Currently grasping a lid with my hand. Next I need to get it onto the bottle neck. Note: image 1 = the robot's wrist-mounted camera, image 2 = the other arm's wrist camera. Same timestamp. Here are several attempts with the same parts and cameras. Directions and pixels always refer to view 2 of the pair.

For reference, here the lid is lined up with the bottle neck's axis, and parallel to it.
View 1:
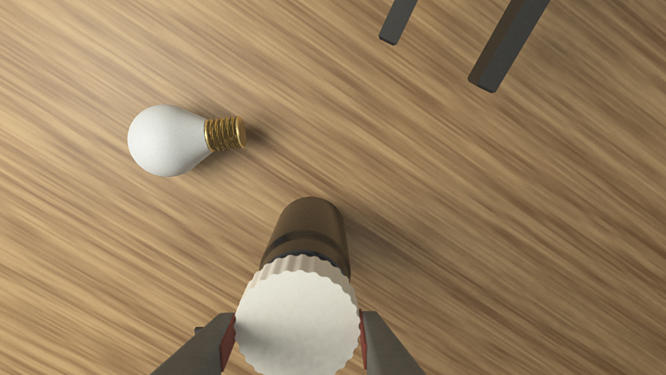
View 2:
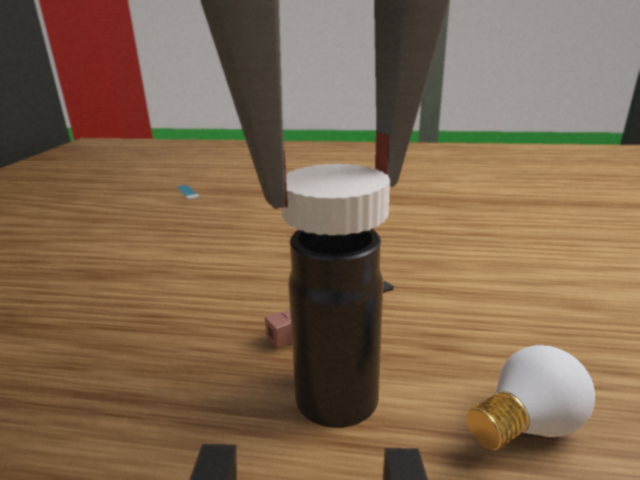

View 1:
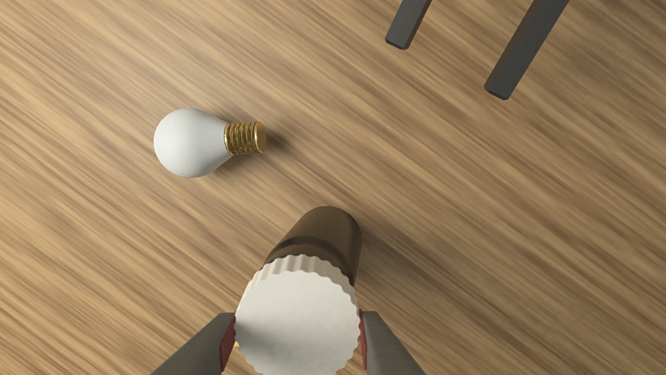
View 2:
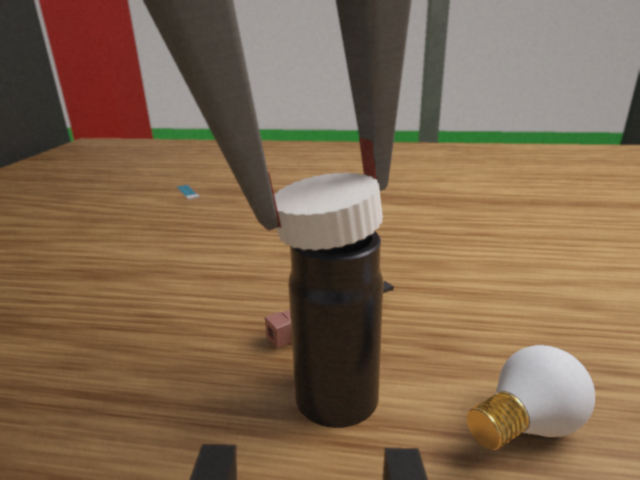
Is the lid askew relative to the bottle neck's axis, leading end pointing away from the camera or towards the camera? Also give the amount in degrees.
away, 1 degree

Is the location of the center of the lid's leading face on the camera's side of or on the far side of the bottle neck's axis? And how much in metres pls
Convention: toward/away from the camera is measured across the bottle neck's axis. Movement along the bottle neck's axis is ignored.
camera's side, 0.001 m

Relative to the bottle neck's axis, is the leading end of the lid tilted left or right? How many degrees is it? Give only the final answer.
right, 8 degrees

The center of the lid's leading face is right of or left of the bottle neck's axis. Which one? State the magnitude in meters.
left, 0.002 m
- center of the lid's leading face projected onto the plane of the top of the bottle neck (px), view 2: [329, 238]
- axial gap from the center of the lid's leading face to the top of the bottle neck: 0.006 m

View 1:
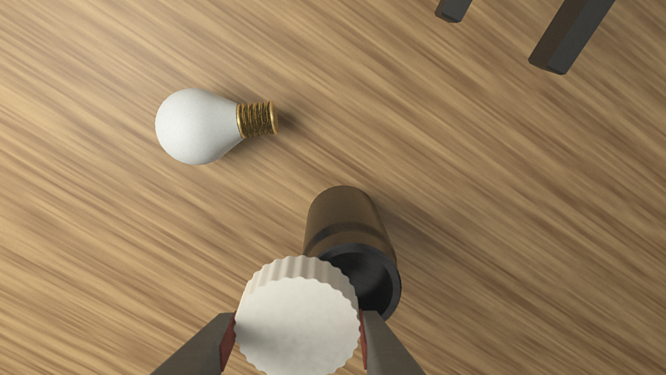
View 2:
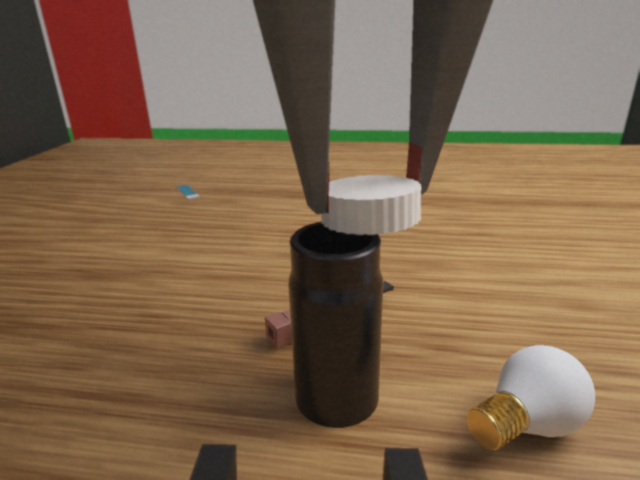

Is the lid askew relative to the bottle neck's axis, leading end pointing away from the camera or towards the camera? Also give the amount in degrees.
towards, 5 degrees

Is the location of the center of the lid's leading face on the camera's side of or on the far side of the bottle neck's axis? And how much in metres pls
far side, 0.013 m

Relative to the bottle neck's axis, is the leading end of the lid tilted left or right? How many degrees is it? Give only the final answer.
right, 2 degrees

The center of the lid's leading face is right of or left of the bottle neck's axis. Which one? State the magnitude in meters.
right, 0.014 m
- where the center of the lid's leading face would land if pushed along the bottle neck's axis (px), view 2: [370, 224]
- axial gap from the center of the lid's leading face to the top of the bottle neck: 0.003 m

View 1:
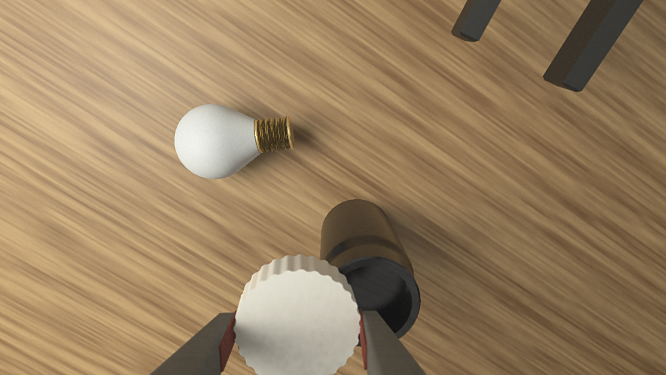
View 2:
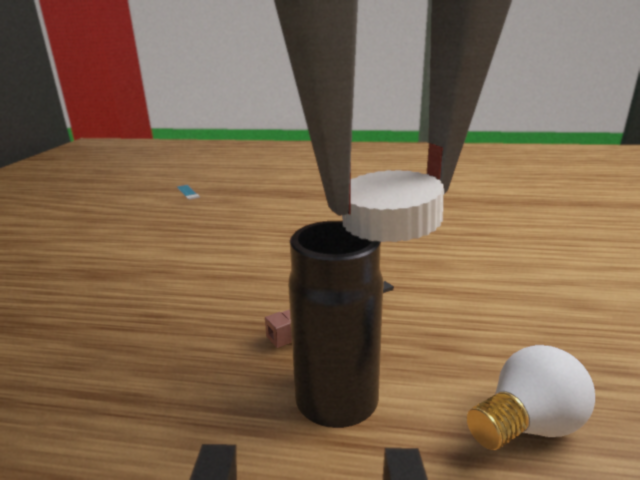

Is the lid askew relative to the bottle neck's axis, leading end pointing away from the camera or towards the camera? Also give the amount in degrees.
away, 3 degrees

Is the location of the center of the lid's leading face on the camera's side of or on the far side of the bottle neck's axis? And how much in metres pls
far side, 0.014 m

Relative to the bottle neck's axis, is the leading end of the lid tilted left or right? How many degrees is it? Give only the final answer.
right, 4 degrees

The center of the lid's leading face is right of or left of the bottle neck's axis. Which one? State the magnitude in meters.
right, 0.023 m
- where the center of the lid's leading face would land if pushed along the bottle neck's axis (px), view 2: [391, 224]
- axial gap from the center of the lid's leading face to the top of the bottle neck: 0.003 m

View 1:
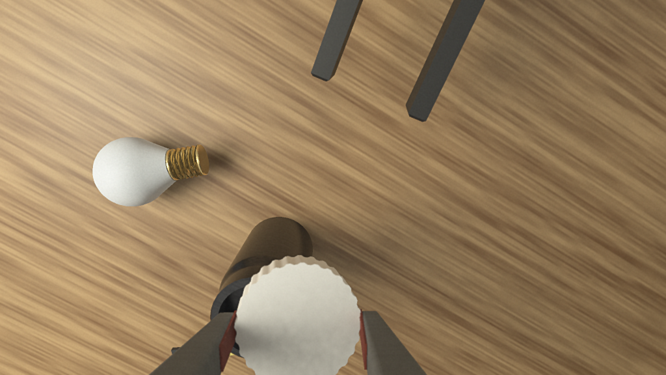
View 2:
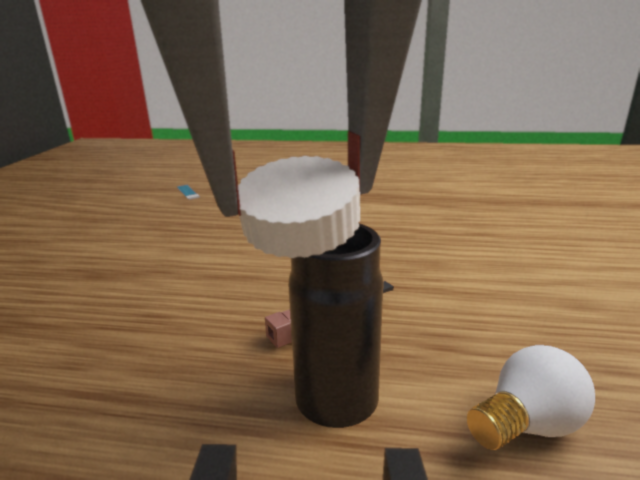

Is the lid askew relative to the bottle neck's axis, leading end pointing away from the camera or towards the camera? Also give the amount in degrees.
away, 13 degrees

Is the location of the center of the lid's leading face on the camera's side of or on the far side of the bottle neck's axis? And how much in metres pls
camera's side, 0.018 m

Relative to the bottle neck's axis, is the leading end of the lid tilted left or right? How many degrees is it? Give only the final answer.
right, 3 degrees

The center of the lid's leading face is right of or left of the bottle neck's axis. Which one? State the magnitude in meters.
left, 0.013 m
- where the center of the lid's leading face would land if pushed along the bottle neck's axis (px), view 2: [302, 258]
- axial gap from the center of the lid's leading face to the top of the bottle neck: 0.016 m

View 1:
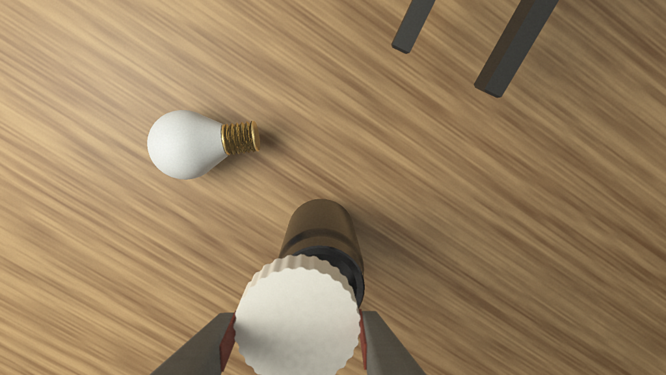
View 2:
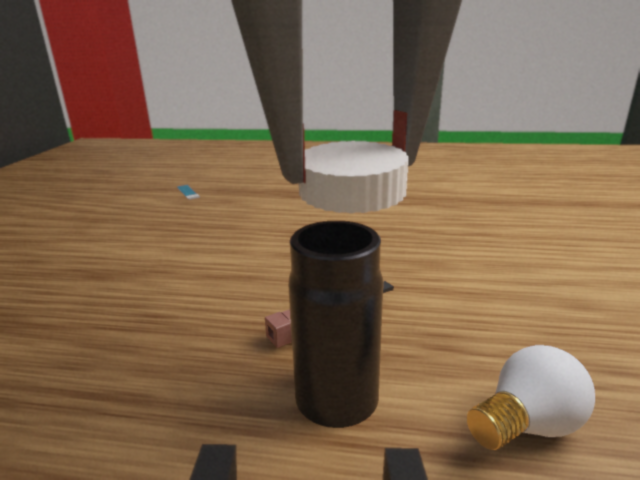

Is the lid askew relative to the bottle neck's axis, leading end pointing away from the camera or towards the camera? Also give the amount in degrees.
away, 3 degrees

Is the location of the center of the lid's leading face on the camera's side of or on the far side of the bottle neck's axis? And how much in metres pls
far side, 0.003 m

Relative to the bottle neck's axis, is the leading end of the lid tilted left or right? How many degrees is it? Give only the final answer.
0 degrees

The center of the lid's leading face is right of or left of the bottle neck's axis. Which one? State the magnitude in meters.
right, 0.007 m
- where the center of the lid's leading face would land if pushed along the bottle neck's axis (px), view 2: [351, 234]
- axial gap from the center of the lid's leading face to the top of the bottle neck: 0.019 m
